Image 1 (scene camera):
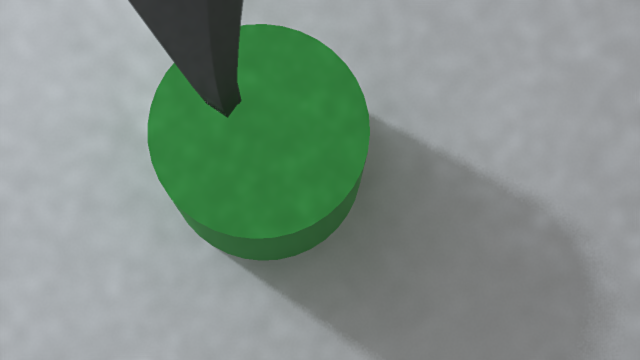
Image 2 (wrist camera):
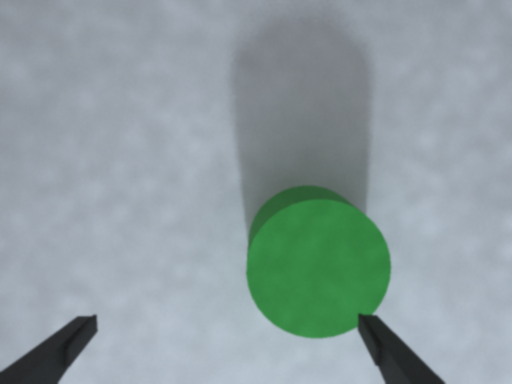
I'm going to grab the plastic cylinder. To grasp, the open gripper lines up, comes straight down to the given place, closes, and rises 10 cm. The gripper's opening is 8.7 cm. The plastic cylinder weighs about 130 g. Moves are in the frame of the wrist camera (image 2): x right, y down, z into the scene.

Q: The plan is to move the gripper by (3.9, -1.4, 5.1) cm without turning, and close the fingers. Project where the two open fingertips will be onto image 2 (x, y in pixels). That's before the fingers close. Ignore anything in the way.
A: (225, 256) and (415, 255)

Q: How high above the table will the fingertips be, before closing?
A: 4.0 cm

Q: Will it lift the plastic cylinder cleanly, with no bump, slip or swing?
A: Yes

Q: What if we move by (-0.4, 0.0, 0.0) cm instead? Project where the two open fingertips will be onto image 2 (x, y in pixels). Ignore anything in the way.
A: (86, 322) and (346, 321)

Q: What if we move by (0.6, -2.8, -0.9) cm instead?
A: (106, 242) and (385, 241)
